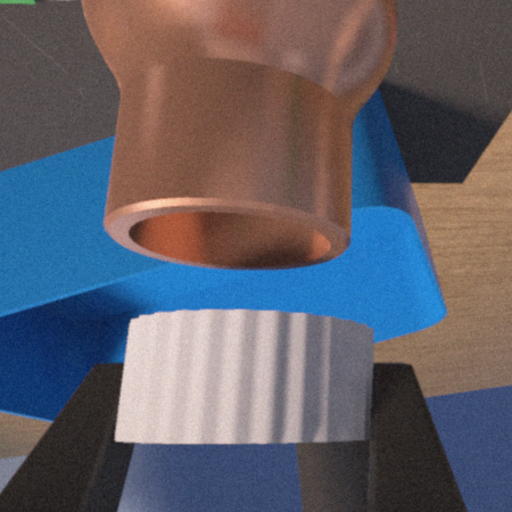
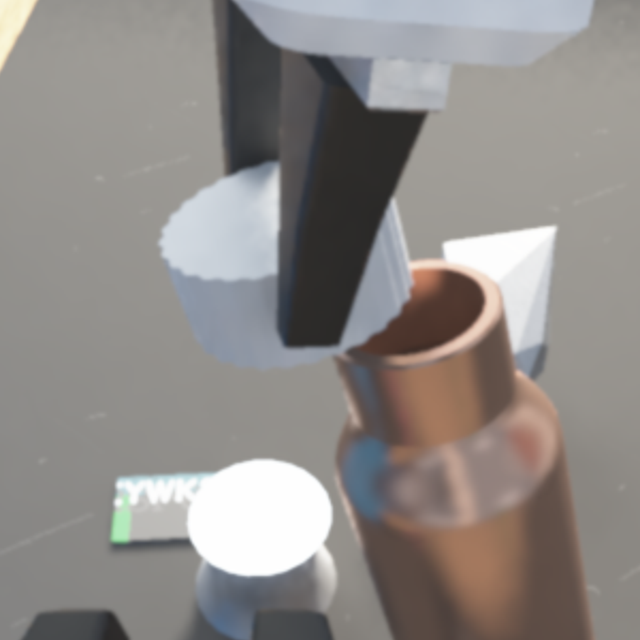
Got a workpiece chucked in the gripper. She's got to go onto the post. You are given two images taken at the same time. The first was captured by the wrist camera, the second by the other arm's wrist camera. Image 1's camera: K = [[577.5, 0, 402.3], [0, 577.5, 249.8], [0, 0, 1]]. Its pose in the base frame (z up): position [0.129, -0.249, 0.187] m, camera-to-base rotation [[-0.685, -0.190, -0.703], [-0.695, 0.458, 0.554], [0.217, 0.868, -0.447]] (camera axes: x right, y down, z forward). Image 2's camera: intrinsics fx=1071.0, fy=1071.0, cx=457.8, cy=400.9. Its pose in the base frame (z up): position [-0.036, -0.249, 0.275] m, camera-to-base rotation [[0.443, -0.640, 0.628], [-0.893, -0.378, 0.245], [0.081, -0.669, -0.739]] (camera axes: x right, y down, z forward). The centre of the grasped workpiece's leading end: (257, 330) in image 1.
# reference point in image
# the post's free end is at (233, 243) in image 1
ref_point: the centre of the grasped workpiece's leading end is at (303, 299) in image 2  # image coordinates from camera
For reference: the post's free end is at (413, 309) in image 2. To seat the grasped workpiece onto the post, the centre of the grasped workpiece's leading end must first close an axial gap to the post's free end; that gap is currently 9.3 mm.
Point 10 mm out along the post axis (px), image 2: (401, 262)
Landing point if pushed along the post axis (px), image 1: (260, 273)
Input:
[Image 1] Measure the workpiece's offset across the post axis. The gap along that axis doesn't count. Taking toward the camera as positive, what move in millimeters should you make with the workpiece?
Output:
17 mm
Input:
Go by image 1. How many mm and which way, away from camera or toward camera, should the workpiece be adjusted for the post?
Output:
17 mm toward the camera.
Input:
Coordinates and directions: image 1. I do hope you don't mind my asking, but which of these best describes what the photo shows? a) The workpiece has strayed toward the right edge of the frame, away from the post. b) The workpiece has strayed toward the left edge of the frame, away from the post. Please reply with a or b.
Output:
a
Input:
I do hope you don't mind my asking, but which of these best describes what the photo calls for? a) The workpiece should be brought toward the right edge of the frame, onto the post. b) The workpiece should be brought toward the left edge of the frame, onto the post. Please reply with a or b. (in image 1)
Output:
b
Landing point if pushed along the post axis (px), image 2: (317, 342)
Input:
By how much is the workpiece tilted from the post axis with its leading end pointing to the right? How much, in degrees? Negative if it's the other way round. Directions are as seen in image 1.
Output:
1
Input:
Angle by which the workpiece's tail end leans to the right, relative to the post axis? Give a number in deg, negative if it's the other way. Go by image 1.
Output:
-1
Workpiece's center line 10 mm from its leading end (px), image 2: (286, 248)
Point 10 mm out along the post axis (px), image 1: (228, 316)
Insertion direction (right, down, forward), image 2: [0.18, 0.75, 0.64]
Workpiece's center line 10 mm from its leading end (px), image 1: (253, 393)
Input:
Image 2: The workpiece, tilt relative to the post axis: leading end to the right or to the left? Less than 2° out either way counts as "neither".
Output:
neither
